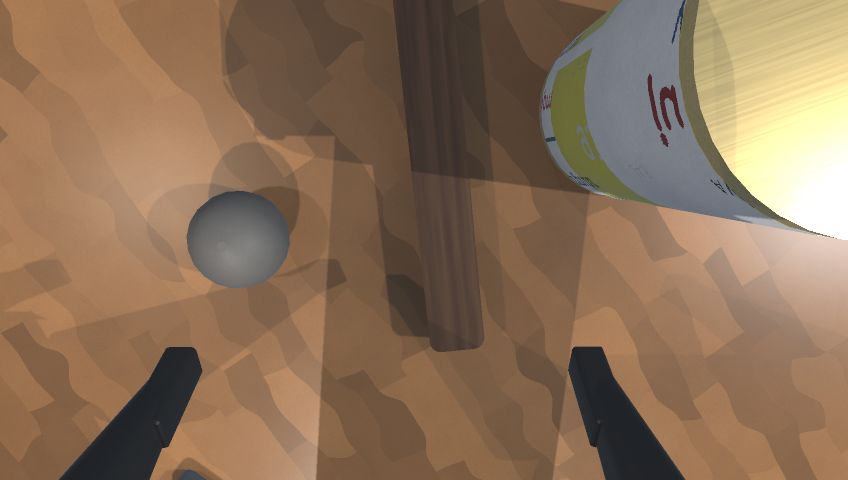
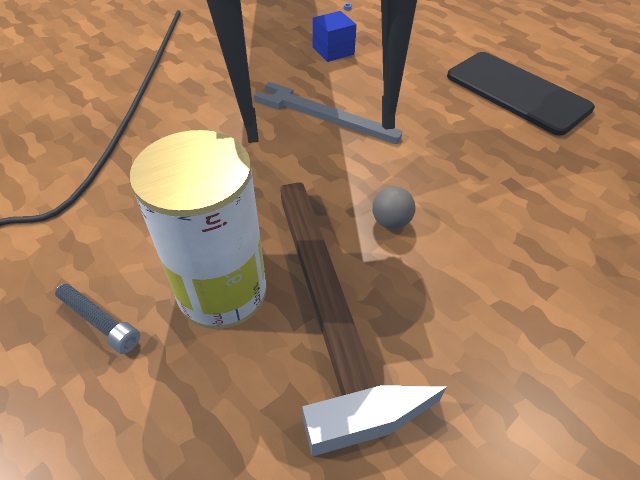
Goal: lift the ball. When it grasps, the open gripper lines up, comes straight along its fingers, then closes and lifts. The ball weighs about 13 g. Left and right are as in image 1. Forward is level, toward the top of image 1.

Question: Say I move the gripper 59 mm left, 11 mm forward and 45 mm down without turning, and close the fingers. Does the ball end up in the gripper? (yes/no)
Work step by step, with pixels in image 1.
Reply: Open fingertips: [75, 279] and [355, 278]
Their height above the table: 36 mm
Way in: clear.
Between the pads: nothing. They close 4 mm short of it.
Answer: no

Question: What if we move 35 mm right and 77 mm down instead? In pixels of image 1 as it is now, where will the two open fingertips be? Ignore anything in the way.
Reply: [369, 289] and [608, 289]

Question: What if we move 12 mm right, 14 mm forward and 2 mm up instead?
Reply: [242, 308] and [623, 307]

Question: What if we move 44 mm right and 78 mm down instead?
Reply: [393, 289] and [630, 288]

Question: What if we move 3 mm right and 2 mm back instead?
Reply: [214, 368] and [582, 367]

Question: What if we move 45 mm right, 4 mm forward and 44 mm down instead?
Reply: [390, 300] and [671, 300]

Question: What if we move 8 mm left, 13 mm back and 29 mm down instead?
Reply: [214, 365] and [516, 365]
